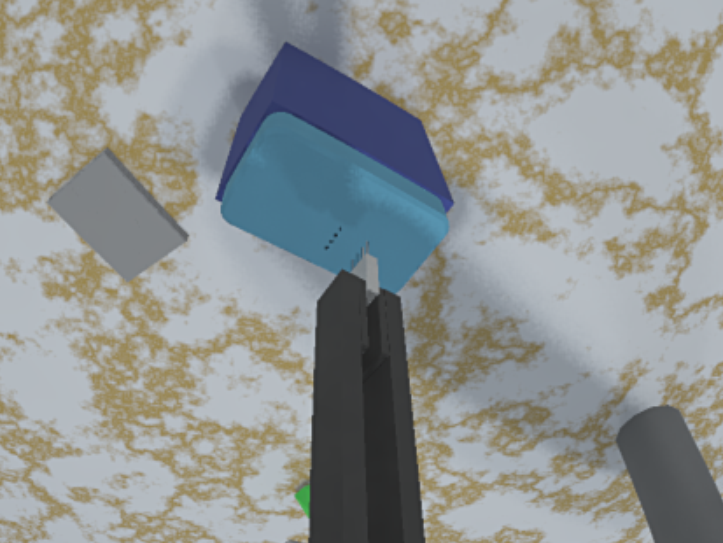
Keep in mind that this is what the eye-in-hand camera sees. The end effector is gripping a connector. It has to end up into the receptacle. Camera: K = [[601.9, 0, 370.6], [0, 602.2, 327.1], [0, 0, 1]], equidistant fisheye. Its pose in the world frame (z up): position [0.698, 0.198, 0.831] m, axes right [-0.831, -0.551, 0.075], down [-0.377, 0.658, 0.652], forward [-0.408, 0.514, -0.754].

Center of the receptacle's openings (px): (333, 238)
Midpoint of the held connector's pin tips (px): (360, 251)
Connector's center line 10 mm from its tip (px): (360, 274)
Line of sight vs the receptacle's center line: 32 degrees
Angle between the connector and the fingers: 1 degree
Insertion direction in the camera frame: [-0.07, -0.65, 0.75]

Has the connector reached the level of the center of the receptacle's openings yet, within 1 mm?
No
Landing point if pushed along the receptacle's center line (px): (357, 229)
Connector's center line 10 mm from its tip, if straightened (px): (362, 272)

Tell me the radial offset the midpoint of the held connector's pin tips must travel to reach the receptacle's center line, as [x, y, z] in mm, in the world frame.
[4.5, 6.4, 0.0]

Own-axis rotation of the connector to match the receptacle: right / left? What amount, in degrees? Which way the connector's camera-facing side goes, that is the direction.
Right, 1 degree

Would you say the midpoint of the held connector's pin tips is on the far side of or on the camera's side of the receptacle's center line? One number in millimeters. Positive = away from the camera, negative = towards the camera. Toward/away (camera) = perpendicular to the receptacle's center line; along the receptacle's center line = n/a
-2.6

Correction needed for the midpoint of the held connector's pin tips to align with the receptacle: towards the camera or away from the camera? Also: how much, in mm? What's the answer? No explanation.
Away, 2.6 mm

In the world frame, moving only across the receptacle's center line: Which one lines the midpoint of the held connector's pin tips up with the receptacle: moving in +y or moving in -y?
+y

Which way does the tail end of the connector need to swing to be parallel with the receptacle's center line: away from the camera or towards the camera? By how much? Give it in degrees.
Towards, 5 degrees

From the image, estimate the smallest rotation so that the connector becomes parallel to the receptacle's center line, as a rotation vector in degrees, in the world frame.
[5, 0, 0]
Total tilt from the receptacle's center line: 5 degrees
